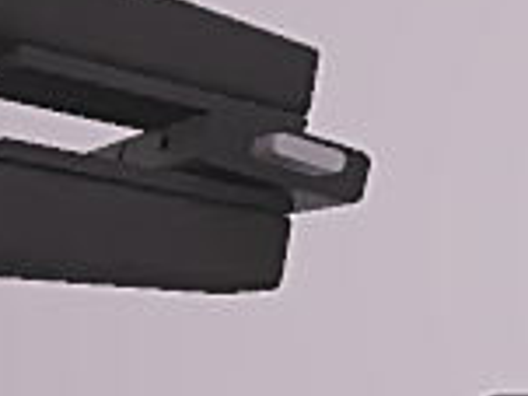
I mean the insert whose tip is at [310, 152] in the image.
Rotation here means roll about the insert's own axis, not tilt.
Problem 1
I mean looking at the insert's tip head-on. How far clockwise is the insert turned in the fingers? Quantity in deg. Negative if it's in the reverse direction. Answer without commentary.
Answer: 4
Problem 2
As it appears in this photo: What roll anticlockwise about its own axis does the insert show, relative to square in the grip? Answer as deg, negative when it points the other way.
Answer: -4
